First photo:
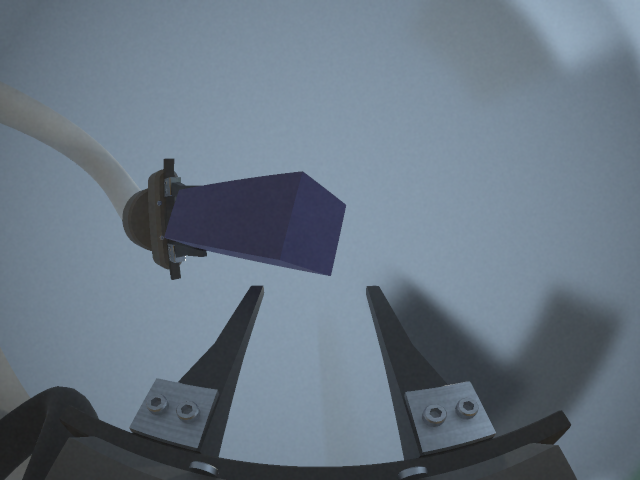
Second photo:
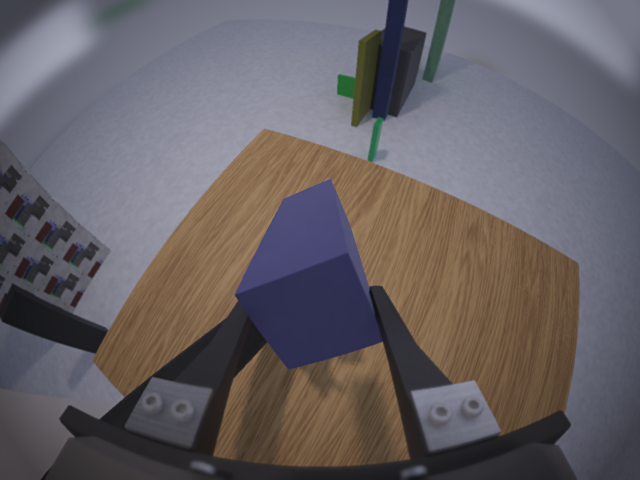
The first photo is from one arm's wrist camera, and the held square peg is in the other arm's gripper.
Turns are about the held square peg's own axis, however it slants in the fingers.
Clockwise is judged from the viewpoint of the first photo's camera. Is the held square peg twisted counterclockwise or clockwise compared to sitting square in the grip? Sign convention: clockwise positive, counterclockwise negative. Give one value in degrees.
23

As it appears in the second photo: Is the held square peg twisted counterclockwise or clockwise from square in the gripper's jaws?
Counterclockwise

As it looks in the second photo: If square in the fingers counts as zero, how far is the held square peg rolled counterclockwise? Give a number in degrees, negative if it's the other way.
23

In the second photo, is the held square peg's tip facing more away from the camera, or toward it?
Away
